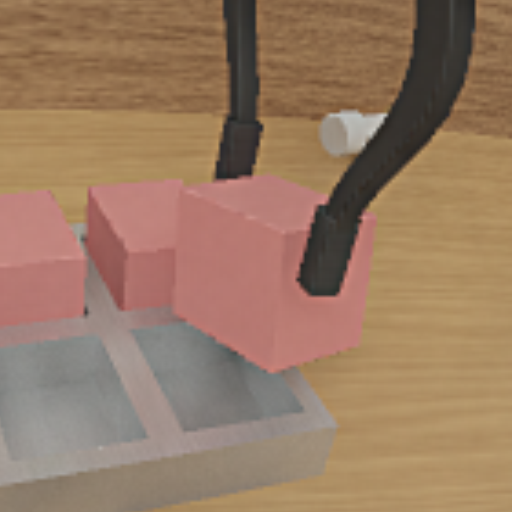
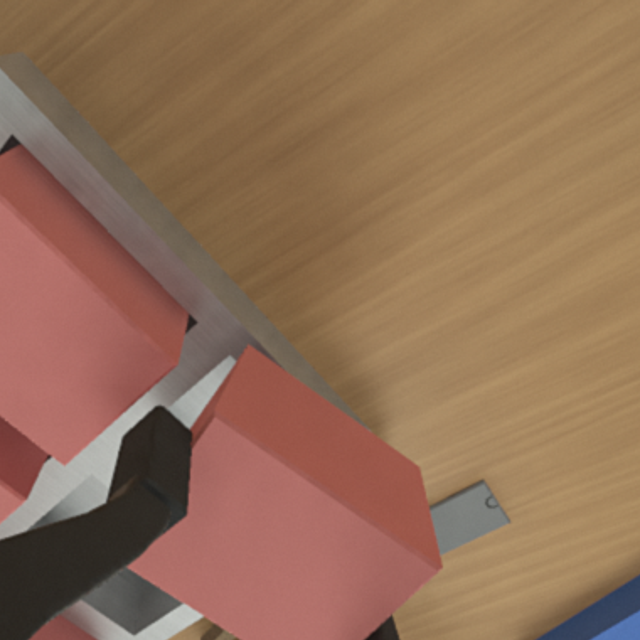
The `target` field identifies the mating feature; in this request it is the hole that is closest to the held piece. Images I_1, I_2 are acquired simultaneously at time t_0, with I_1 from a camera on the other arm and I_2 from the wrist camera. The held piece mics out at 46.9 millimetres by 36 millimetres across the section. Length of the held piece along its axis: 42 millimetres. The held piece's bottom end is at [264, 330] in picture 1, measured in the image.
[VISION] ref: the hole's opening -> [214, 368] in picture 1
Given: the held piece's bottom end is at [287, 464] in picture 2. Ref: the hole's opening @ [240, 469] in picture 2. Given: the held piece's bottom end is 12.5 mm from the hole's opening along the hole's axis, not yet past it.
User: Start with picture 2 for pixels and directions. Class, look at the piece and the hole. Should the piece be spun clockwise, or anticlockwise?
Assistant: clockwise
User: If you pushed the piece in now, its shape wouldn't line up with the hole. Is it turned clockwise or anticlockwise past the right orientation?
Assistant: It's turned anticlockwise past it.
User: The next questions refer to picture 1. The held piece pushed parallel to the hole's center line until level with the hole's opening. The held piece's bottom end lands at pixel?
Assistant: [258, 362]
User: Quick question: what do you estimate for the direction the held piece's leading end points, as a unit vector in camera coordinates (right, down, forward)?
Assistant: [0.00, 0.87, 0.49]
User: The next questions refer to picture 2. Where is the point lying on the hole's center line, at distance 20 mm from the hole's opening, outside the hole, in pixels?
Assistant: [239, 518]
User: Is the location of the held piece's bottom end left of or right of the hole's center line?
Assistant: right
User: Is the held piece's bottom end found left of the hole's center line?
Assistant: no
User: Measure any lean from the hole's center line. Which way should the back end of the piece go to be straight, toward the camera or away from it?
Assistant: Away from the camera, by 9.3°.
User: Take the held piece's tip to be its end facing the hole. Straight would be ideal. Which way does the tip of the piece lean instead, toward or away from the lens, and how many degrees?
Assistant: Away from the lens, 9.3°
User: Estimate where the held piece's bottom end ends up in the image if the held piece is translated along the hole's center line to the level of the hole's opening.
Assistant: [285, 436]
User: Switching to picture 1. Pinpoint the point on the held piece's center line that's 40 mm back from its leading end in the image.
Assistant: [275, 205]
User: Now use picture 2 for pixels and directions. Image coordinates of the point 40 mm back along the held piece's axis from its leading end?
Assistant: [269, 557]
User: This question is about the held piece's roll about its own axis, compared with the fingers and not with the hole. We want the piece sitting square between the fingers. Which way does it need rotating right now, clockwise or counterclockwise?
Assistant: It needs rotating clockwise, by 14.1°.
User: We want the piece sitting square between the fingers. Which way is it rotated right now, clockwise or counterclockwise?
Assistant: Right now it's rotated counterclockwise, by 14.1°.
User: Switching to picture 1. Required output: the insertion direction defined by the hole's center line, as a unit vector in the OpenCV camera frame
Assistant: [-0.05, 0.76, 0.65]
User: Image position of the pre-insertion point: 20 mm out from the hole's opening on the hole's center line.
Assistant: [223, 316]
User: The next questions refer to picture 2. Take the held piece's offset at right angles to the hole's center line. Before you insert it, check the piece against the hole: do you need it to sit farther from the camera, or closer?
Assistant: Farther
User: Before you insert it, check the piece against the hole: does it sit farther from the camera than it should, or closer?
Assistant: Closer
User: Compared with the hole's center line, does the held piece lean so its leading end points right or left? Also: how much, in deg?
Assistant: right, 6.9 degrees
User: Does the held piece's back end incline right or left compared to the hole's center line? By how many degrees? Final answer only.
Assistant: left, 6.9 degrees
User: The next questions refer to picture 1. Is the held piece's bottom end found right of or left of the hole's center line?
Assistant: right
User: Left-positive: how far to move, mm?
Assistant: 13.1 mm
